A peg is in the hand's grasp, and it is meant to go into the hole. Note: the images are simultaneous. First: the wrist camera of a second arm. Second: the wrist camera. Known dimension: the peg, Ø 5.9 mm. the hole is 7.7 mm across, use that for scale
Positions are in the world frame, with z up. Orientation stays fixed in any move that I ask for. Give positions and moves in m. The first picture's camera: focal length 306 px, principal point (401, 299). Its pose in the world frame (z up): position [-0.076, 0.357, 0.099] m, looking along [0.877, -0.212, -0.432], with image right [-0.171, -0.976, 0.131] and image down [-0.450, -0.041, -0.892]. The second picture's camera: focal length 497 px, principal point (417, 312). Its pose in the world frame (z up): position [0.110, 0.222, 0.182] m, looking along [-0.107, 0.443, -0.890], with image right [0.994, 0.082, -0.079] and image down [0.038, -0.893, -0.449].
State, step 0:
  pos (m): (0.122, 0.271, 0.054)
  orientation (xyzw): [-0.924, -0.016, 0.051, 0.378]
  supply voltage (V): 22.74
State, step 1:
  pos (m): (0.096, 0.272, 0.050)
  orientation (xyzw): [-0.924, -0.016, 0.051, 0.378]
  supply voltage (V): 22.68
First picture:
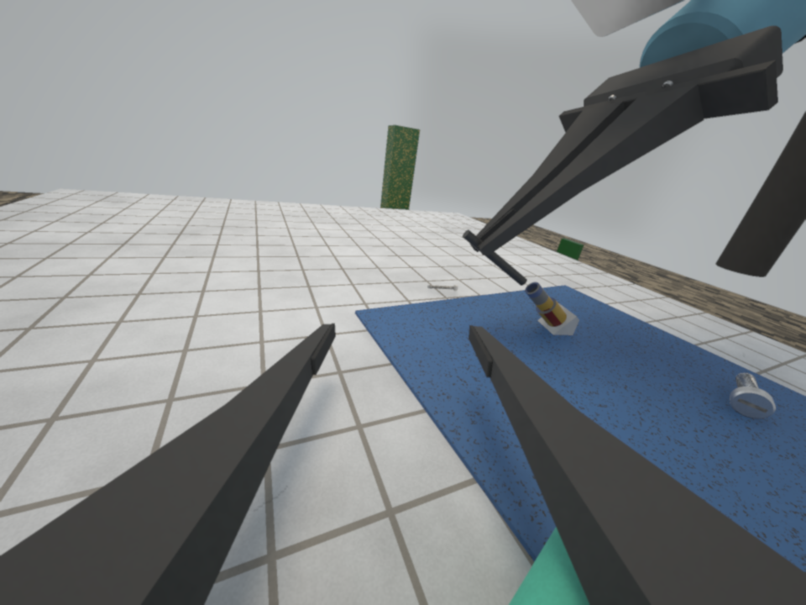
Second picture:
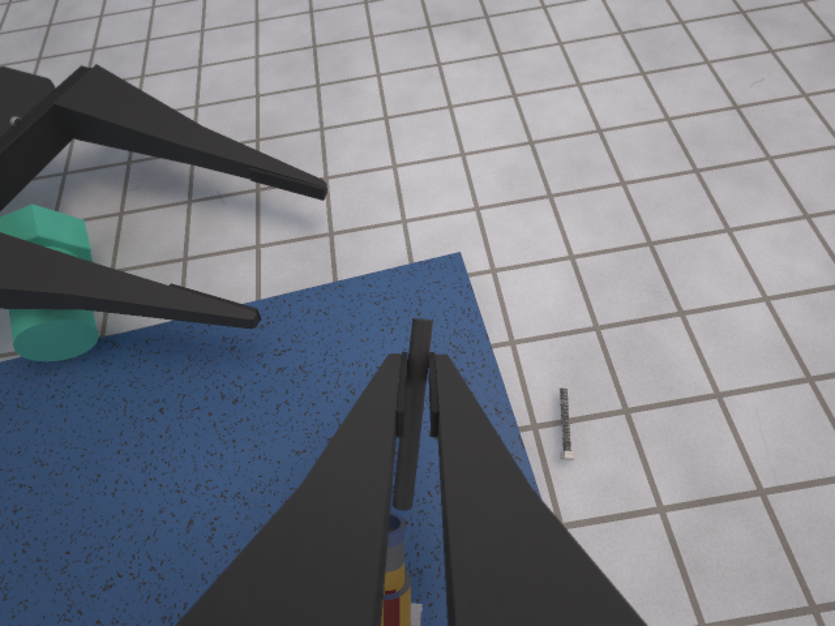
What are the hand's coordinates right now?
(0.096, 0.272, 0.050)

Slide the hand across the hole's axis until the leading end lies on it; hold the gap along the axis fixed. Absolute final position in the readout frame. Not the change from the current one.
(0.092, 0.271, 0.051)
